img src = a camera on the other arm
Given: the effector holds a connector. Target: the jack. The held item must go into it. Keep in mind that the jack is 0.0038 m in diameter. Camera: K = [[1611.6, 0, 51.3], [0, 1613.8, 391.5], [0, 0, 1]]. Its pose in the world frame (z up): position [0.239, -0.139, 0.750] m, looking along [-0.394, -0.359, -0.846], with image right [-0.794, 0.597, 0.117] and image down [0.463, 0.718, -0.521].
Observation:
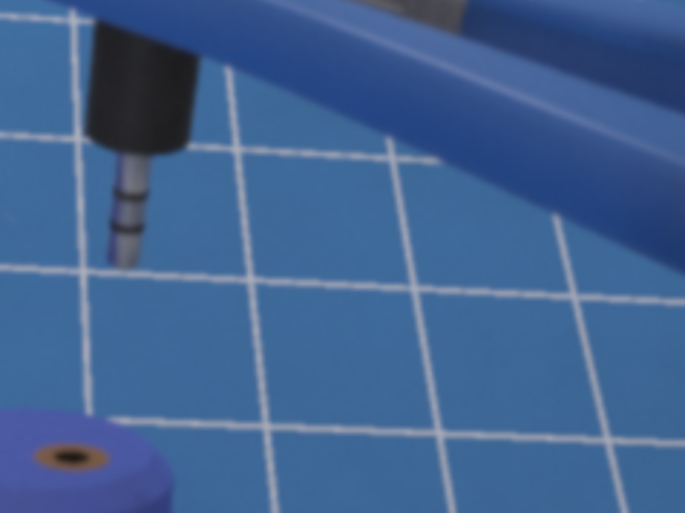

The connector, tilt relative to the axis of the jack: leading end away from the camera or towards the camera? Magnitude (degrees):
Away, 13°
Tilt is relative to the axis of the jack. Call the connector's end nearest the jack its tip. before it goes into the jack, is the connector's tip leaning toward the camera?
no
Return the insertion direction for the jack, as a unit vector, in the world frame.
[0.34, 0.55, -0.76]
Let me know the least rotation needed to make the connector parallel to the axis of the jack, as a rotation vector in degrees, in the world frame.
[12, -7, 0]
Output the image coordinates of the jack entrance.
[71, 457]
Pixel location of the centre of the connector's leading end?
[122, 265]
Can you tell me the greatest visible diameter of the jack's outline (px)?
37 px
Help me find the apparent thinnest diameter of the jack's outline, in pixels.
13 px
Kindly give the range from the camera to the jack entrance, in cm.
16.9 cm
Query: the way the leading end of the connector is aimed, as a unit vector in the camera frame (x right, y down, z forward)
[-0.08, 0.85, 0.52]
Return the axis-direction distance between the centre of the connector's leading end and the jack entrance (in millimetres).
21.0 mm
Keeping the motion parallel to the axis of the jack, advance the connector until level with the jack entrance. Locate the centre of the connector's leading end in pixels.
[112, 461]
